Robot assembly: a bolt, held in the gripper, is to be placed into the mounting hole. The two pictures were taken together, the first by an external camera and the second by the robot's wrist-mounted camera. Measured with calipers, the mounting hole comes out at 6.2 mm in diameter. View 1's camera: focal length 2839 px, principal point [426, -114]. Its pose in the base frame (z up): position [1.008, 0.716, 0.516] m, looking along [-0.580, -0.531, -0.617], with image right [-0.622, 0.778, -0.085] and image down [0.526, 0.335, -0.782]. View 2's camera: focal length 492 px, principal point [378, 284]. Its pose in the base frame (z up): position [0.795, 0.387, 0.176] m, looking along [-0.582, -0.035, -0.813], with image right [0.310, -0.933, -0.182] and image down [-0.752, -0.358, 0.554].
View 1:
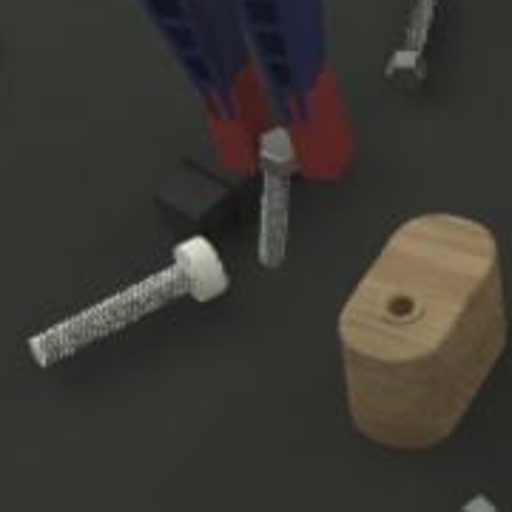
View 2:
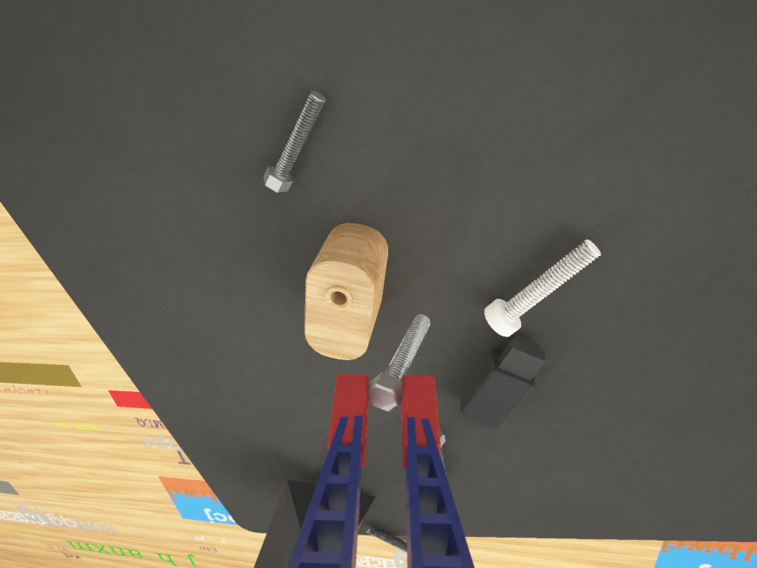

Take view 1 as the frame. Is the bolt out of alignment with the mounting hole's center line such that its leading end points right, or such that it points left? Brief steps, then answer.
Leading end at [271, 256]
30 mm back along its center line: [278, 172]
If it were straight, that would be at [255, 164]
The difference has a component of 21.3 px right
At about 4.39 px/mm, that's 21.3 / 4.39 = 4.9 mm
Its back end leans asin(4.9 / 30) = 9° that way, so its leading end points left
So: left
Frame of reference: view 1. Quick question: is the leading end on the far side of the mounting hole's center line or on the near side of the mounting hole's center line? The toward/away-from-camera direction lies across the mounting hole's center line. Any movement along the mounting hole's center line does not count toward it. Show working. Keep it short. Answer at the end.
View 1: leading end at [271, 256], mounting hole at [401, 304]
View 2: leading end at [422, 320], mounting hole at [337, 299]
Let g be the gap along the axis, d the offset away from view 1's camera, and s the offset to the right in view 1
s ≈ -28.4 mm
In view 1 it looks 14.9 mm out along the axis: 0.69 g + 0.72 d + 0.02 s = 14.9
In view 2 it looks 30.5 mm across the axis (right is positive): 0.76 d - 0.65 s = 30.5
Solving: g = 5.9 mm, d = 15.8 mm
So: far side
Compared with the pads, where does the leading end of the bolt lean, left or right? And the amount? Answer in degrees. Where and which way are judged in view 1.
left, 20 deg
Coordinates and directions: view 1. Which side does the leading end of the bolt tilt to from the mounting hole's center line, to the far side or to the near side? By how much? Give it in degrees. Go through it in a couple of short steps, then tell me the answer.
Leading end at [271, 256]
30 mm back along its center line: [278, 172]
If it were straight, that would be at [255, 164]
The difference has a component of 9.4 px to the near side
At about 3.02 px/mm, that's 9.4 / 3.02 = 3.1 mm
Its back end leans asin(3.1 / 30) = 6° that way, so its leading end points to the far side
So: far side, 6 deg
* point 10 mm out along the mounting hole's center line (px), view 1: [397, 274]
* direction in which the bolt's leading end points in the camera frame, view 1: [-0.09, 0.73, 0.68]
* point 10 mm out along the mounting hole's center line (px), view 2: [330, 315]
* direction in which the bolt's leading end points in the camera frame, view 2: [0.37, -0.51, 0.78]
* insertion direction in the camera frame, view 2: [0.18, -0.55, 0.81]
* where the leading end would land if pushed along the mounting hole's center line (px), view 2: [424, 310]
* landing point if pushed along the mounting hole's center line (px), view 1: [274, 274]
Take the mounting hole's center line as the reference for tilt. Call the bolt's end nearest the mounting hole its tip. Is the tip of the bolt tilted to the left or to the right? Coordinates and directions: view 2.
The tip is tilted to the right.
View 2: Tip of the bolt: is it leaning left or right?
Right.
